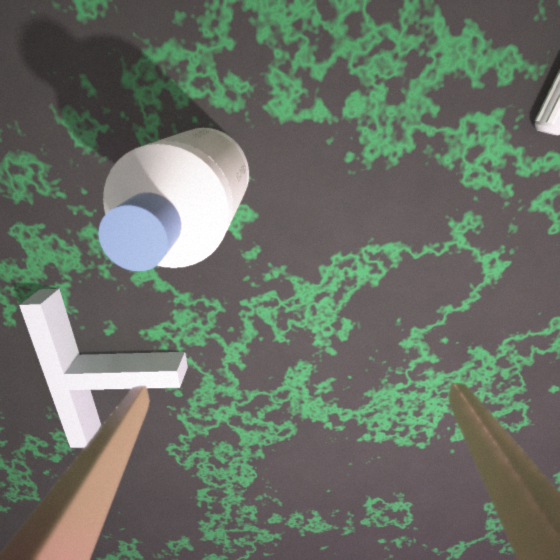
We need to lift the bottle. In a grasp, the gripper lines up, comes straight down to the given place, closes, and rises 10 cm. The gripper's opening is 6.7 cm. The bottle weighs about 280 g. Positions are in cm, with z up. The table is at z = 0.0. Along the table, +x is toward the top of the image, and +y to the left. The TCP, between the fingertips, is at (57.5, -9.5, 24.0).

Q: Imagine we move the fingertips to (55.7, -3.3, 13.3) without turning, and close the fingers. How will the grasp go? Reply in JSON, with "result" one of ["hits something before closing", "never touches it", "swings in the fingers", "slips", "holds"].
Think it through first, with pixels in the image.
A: Open fingertips: (97, 273) and (234, 270)
Their height above the table: 13.3 cm
Way in: clear.
Between the pads: nothing. They close 0.8 cm to the side of it.
Answer: {"result": "never touches it"}

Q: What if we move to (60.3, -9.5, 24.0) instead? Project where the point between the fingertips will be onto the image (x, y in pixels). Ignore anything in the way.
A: (299, 275)

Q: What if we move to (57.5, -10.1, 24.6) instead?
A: (330, 413)

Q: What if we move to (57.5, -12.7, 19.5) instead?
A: (396, 301)

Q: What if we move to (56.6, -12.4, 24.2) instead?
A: (429, 434)

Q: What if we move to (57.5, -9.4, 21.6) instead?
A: (293, 334)

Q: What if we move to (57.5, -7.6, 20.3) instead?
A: (234, 310)

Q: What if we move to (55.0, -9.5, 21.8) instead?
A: (294, 409)

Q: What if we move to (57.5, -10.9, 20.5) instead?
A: (342, 316)
